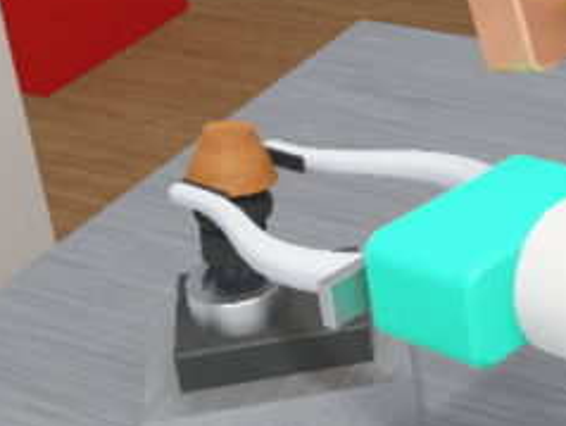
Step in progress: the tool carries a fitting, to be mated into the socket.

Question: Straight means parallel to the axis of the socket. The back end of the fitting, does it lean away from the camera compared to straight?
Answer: Yes
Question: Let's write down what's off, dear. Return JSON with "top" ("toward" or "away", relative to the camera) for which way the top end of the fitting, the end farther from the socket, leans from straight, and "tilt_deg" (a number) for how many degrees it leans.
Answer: {"top": "away", "tilt_deg": 7.3}
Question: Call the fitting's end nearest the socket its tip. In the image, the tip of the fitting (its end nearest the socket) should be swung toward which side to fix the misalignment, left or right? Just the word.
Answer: right
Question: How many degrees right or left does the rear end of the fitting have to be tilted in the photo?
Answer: 6.7° left.
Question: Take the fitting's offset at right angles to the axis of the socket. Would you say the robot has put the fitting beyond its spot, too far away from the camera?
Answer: Yes
